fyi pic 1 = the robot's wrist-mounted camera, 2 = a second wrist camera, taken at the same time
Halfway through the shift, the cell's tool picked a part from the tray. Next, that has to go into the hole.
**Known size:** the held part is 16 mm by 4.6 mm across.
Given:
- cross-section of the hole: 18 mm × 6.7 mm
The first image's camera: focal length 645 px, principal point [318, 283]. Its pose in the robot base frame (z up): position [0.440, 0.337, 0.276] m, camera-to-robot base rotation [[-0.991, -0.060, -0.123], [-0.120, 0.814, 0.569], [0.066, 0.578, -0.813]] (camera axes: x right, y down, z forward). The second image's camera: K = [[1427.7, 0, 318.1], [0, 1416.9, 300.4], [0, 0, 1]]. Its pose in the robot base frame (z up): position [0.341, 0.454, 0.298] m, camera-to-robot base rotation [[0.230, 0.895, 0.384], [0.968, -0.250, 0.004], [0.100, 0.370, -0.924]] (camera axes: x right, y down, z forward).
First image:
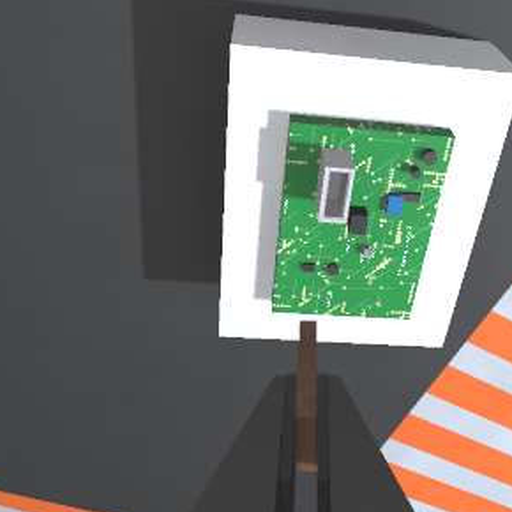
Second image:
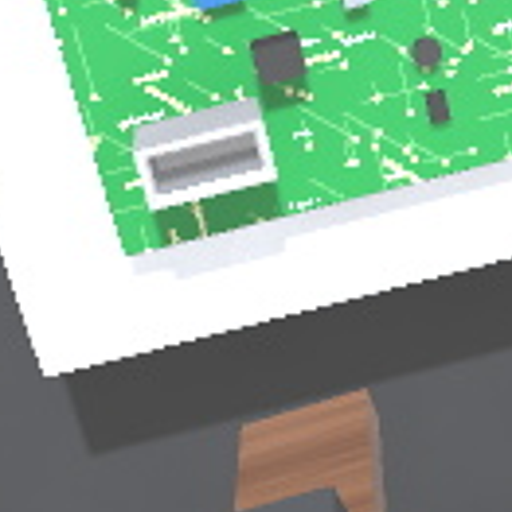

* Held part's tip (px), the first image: [308, 345]
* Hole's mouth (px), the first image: [336, 196]
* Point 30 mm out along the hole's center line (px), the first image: [344, 239]
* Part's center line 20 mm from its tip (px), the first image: [307, 391]
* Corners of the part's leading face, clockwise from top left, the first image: [299, 320], [317, 320], [317, 370], [300, 370]
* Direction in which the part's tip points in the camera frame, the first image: [0.00, -0.47, 0.88]
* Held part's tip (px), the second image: [310, 421]
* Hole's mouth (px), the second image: [205, 165]
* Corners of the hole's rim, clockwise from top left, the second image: [147, 160], [253, 133], [263, 170], [158, 197]
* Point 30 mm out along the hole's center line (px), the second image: [211, 223]
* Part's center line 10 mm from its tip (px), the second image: [309, 468]
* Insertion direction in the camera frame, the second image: [-0.10, -0.37, 0.92]
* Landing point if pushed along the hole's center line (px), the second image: [268, 226]
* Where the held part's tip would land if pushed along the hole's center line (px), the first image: [297, 211]

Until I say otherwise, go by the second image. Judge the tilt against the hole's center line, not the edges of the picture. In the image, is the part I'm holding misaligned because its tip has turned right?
Yes

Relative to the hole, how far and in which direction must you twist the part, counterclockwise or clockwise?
Twist it 7° clockwise.

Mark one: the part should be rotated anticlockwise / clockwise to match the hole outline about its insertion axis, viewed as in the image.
clockwise

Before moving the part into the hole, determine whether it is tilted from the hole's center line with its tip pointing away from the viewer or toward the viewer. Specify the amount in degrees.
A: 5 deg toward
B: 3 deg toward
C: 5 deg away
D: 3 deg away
A

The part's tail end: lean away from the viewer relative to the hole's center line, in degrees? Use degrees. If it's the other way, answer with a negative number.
5

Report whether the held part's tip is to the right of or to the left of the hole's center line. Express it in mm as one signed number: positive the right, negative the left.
8.8

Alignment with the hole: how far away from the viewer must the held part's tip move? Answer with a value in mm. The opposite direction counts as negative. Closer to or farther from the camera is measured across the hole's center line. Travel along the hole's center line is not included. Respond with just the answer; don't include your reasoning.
-12.3

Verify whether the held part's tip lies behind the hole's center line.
Yes
